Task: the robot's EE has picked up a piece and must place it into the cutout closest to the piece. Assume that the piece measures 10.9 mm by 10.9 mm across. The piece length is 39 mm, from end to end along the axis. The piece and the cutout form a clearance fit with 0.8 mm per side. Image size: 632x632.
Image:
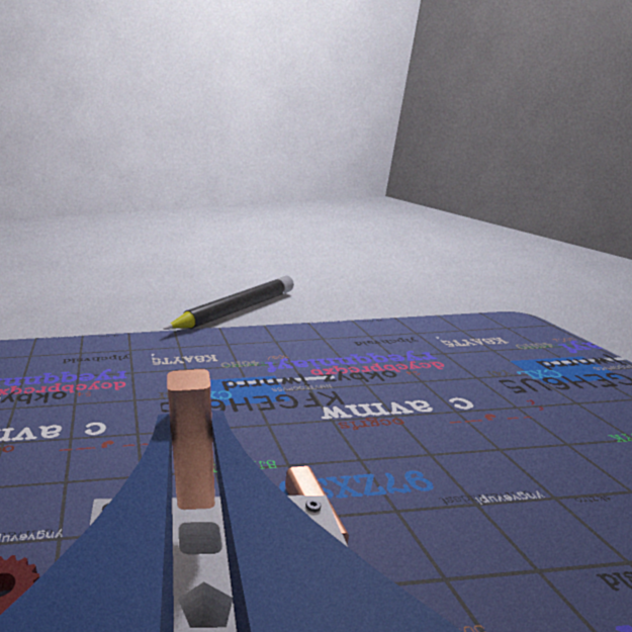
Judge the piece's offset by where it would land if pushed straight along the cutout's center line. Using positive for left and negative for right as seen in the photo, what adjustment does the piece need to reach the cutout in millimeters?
-1.4 mm
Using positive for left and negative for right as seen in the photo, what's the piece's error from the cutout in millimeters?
+1.4 mm
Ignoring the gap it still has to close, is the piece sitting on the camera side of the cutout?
No
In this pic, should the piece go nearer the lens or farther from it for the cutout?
Nearer
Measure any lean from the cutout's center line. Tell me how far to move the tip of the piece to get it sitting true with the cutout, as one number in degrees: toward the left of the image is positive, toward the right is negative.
3°
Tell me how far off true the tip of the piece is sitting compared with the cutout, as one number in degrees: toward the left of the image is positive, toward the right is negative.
-3°
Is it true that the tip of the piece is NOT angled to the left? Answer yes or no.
yes
